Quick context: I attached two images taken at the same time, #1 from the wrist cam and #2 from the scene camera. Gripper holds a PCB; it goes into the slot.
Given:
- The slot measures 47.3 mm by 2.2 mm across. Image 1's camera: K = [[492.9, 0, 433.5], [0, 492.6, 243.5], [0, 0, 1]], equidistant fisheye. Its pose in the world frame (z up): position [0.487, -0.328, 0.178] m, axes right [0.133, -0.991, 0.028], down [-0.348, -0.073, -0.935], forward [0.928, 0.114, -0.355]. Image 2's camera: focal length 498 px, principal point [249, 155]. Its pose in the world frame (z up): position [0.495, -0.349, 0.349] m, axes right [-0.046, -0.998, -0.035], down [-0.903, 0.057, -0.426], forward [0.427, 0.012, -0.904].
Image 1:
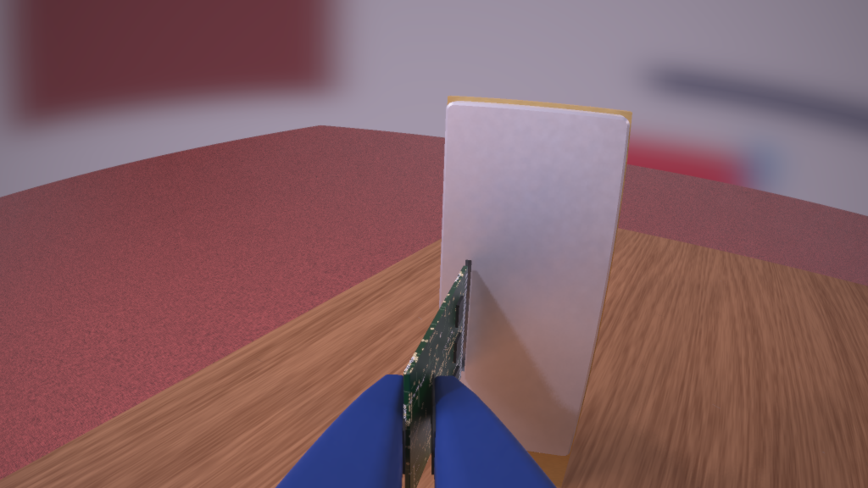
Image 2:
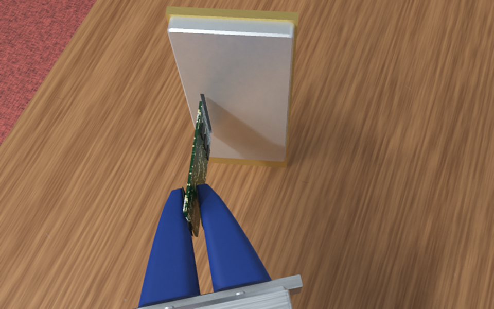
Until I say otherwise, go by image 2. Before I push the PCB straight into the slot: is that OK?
Yes. It's lined up and straight, so push it straight in.
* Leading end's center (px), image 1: [462, 324]
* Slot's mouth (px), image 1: [465, 318]
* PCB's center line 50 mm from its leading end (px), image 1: [423, 410]
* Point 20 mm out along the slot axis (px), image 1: [452, 346]
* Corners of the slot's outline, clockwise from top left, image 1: [465, 259], [471, 260], [464, 371], [458, 370]
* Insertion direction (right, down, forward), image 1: [0.27, -0.34, 0.90]
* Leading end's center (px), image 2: [205, 121]
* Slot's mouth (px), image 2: [206, 114]
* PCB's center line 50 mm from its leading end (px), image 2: [194, 199]
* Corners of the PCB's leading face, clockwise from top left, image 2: [199, 101], [202, 101], [211, 138], [208, 138]
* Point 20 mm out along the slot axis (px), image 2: [202, 144]
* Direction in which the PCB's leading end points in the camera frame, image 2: [0.09, -0.90, 0.42]
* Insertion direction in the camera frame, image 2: [0.09, -0.90, 0.42]
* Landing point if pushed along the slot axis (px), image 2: [206, 114]
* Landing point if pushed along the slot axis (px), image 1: [464, 318]
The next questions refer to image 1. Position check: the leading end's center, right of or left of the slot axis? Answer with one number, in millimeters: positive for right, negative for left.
0
